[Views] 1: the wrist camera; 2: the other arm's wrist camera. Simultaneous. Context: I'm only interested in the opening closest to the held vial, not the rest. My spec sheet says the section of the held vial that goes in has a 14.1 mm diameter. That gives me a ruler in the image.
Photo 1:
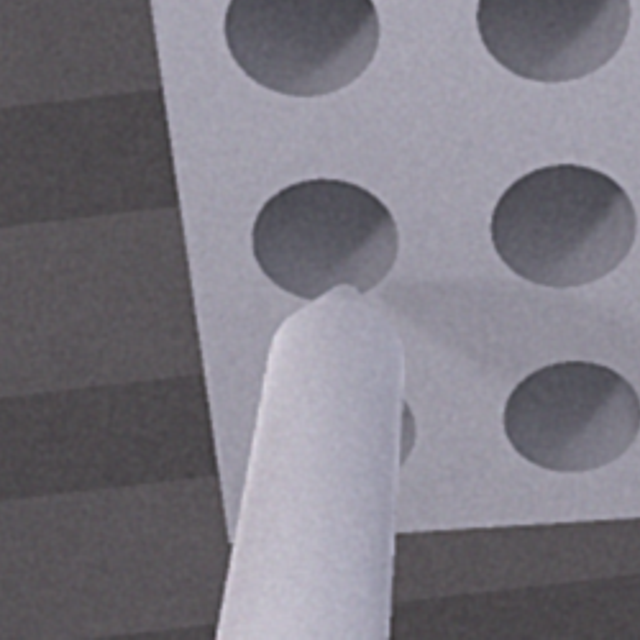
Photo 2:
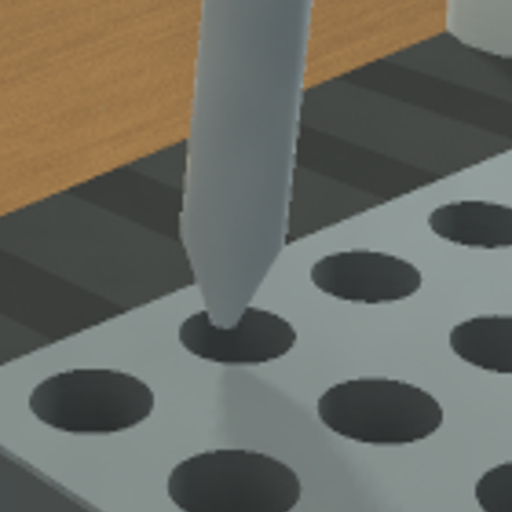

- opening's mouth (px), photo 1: (325, 241)
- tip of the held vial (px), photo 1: (345, 298)
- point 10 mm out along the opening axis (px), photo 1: (319, 293)
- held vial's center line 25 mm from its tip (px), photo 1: (329, 427)
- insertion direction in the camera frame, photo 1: [-0.04, -0.43, 0.90]
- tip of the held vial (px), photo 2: (223, 322)
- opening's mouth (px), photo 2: (237, 334)
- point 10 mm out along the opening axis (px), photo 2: (239, 270)
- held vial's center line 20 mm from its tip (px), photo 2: (237, 185)
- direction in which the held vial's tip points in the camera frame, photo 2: [-0.09, 0.95, 0.31]
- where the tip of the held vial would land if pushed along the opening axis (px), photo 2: (222, 351)
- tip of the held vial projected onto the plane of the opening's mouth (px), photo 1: (347, 275)

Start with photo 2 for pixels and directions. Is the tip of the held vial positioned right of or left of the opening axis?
left

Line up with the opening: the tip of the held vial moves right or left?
right

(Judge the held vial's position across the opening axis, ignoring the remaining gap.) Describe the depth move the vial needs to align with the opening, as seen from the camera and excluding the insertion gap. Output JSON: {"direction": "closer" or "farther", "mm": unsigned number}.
{"direction": "farther", "mm": 5}

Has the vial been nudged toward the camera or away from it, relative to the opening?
Toward it

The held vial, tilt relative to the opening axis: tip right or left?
left

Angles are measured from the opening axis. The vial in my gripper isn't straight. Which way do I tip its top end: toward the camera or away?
Toward the camera.

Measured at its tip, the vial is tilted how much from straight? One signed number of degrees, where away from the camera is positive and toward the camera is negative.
-4°

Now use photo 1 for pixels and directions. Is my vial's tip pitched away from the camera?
Yes.
